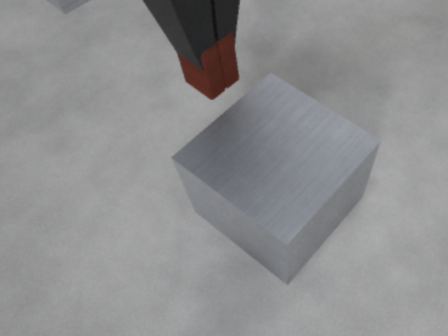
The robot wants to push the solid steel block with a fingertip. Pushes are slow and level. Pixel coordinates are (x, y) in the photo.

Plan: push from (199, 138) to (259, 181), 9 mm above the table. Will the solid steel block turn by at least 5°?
No
